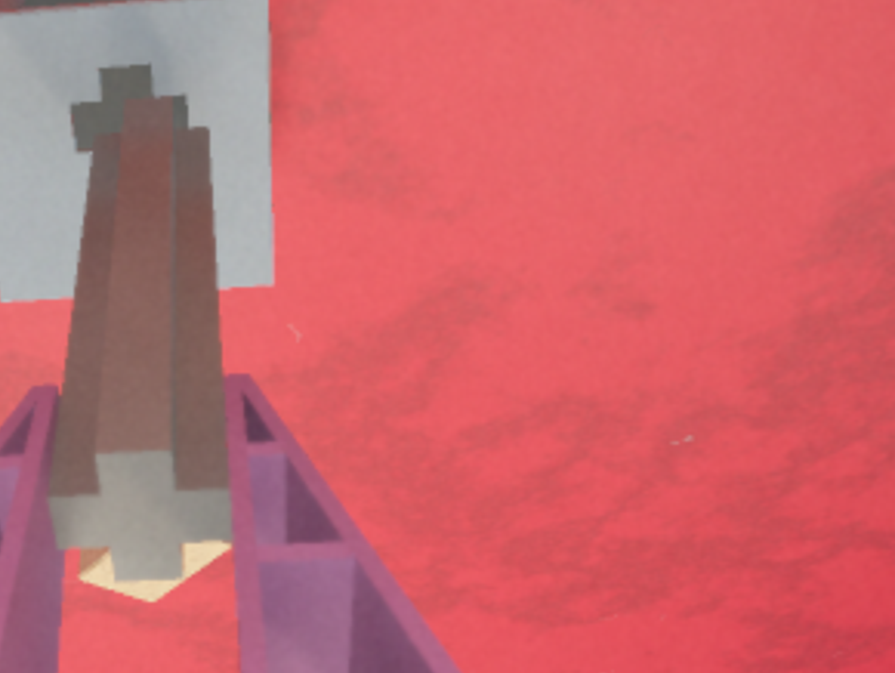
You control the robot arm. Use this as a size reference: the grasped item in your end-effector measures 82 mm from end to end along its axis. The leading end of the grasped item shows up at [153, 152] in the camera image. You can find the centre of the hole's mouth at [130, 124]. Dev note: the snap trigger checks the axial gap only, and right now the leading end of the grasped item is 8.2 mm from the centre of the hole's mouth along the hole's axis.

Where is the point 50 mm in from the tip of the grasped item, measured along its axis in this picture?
[147, 335]

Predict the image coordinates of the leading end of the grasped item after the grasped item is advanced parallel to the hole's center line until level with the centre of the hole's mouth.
[154, 131]

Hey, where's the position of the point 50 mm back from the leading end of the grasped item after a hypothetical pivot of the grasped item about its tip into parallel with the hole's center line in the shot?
[144, 320]

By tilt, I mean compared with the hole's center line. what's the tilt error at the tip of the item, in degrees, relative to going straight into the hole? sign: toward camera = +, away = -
+2.6°

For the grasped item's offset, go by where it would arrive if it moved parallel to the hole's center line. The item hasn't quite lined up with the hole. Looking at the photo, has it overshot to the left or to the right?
It has overshot to the right.

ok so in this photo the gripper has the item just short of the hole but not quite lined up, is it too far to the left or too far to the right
too far to the right

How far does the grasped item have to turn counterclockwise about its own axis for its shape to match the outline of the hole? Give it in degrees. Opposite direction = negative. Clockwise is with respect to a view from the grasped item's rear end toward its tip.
0.0
